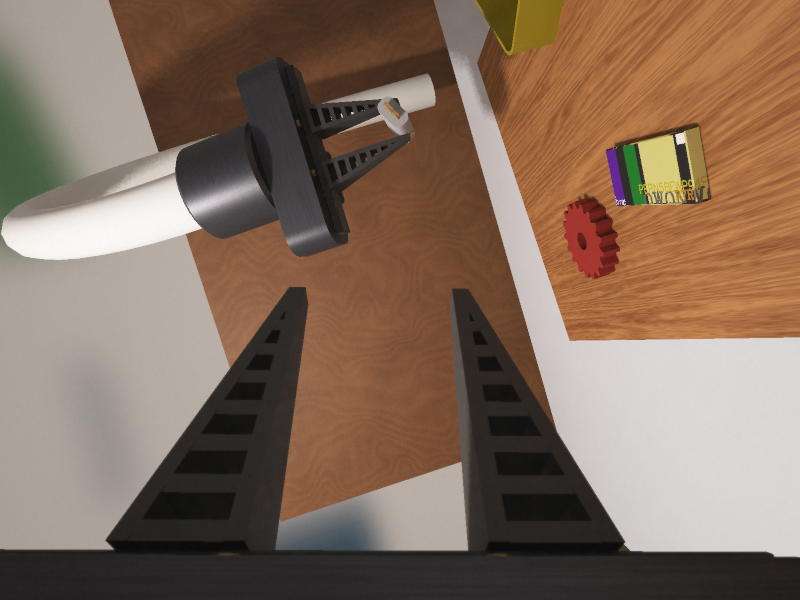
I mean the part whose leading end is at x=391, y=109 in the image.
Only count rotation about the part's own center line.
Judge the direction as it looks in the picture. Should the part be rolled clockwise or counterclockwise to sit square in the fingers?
Clockwise
